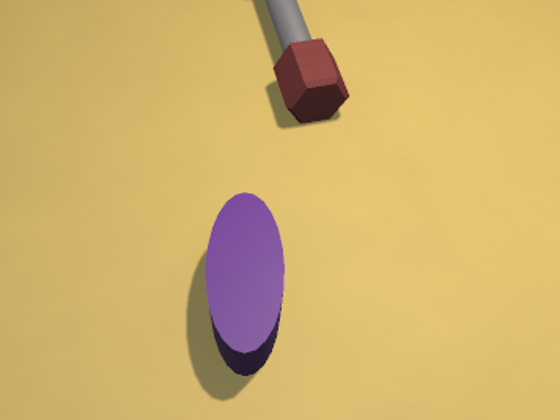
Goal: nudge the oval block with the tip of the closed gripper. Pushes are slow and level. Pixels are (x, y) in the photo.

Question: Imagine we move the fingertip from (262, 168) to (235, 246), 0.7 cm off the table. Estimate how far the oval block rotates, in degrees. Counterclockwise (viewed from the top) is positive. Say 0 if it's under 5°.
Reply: 12
